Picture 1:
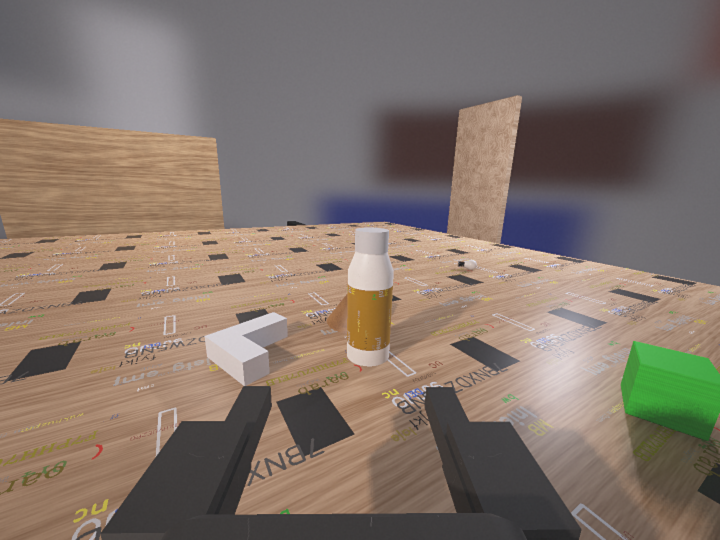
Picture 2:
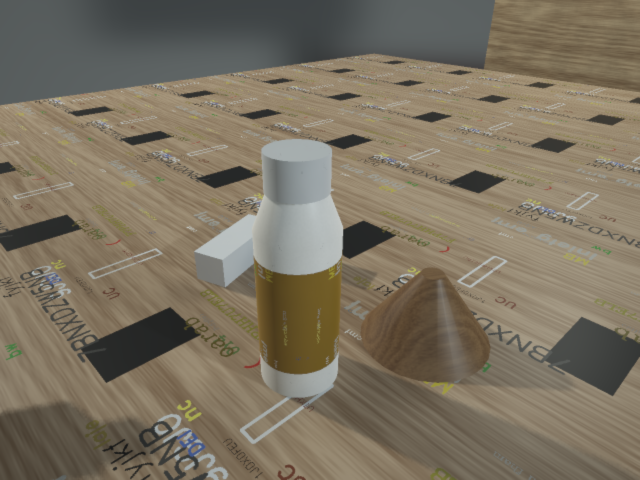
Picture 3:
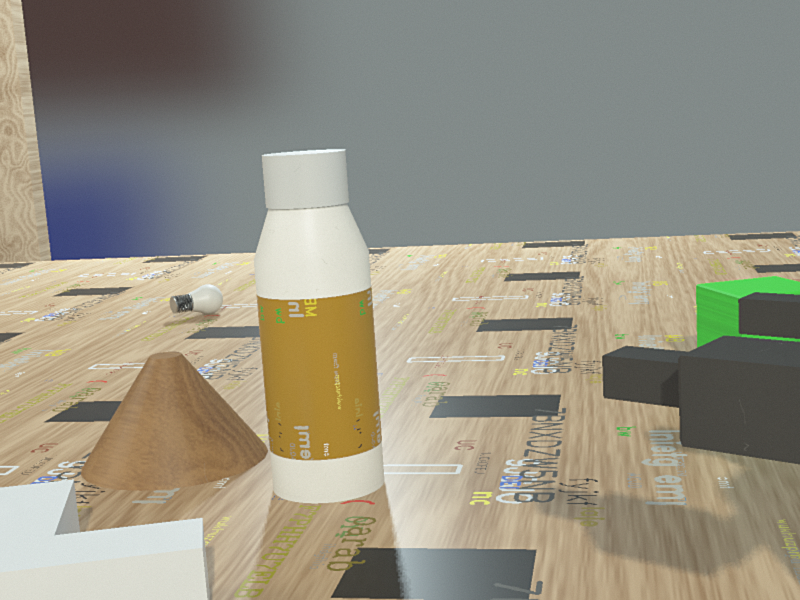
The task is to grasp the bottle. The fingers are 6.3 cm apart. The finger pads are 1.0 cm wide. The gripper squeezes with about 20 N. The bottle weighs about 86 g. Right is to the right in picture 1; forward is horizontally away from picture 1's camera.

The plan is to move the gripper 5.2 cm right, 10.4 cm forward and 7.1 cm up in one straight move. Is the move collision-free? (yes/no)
yes

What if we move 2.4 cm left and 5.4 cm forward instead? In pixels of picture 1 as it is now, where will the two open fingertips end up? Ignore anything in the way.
(256, 332) and (365, 333)

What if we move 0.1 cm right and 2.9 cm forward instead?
(290, 357) and (415, 358)
